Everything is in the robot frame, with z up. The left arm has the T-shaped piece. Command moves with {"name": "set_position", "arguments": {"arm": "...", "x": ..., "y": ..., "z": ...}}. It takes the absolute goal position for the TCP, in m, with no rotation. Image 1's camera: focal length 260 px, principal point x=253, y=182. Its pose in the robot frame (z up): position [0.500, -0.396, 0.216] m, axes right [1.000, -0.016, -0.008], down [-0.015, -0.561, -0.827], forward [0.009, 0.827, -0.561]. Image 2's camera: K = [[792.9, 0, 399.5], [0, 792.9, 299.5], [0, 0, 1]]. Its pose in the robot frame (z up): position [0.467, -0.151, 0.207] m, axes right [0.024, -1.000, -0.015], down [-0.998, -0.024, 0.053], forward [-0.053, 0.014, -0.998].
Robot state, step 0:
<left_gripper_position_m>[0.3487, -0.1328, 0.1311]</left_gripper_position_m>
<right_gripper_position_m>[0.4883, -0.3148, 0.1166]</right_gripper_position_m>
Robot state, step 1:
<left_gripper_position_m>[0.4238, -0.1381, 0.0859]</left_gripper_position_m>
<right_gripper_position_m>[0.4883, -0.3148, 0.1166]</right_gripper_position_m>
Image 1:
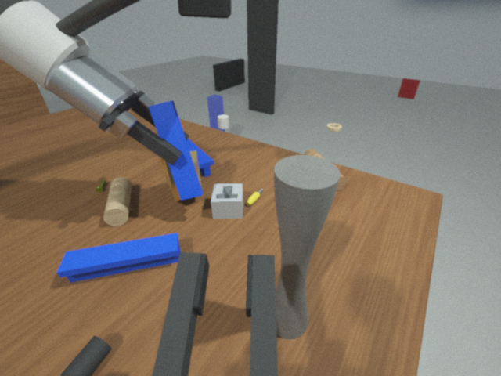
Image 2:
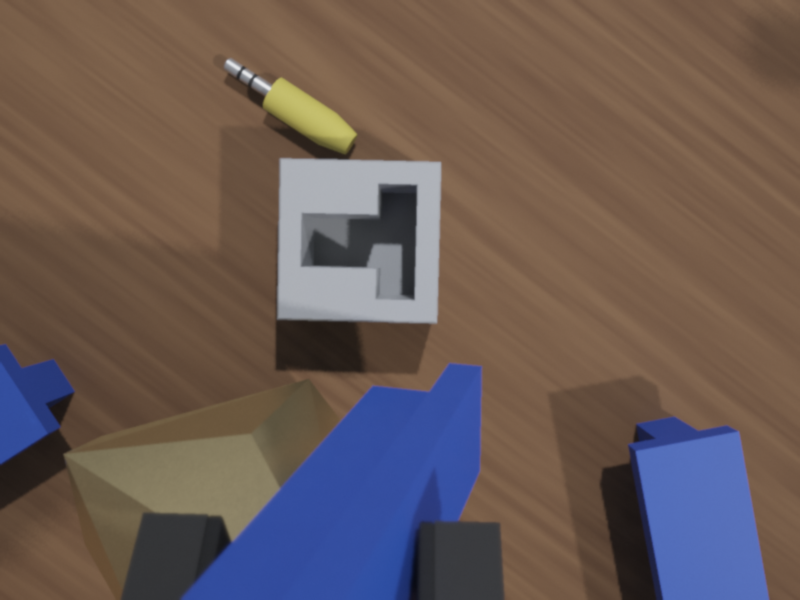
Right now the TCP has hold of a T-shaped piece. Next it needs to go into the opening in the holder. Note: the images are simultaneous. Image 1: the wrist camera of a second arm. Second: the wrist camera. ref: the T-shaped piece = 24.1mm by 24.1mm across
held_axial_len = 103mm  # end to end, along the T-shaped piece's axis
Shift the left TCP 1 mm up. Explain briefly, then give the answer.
Now at [0.4238, -0.1381, 0.0859]
Move by [0.0000, 0.0000, 0.0010]
x: 0.4238 + 0.0000 = 0.4238
y: -0.1381 + 0.0000 = -0.1381
z: 0.0859 + 0.0010 = 0.0869
So: {"name": "set_position", "arguments": {"arm": "left", "x": 0.4238, "y": -0.1381, "z": 0.0869}}
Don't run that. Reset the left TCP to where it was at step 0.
{"name": "set_position", "arguments": {"arm": "left", "x": 0.3487, "y": -0.1328, "z": 0.1311}}
